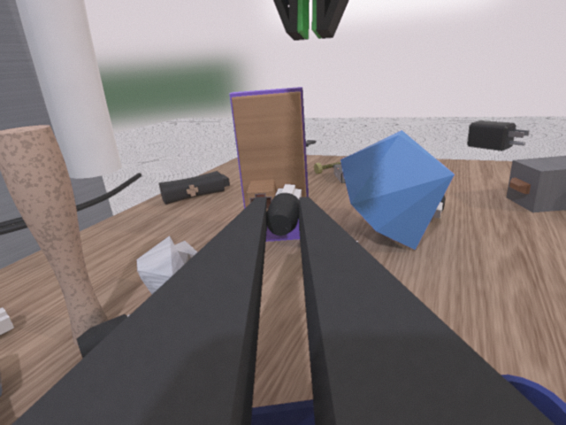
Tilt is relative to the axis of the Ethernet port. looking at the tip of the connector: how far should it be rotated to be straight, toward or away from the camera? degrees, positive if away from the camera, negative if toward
+2°

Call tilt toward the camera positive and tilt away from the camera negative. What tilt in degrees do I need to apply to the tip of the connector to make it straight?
-2°

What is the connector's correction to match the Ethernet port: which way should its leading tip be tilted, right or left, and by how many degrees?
Left, 8 degrees

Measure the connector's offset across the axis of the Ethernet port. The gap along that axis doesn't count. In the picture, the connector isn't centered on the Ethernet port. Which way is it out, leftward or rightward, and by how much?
Rightward, 15.4 mm

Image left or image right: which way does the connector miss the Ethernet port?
Image right

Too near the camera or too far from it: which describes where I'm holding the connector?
Too near the camera.

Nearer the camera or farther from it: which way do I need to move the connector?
Farther from it.

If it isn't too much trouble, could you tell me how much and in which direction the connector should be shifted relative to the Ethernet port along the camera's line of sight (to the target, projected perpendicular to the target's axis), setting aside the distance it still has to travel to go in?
14.4 mm away from the camera
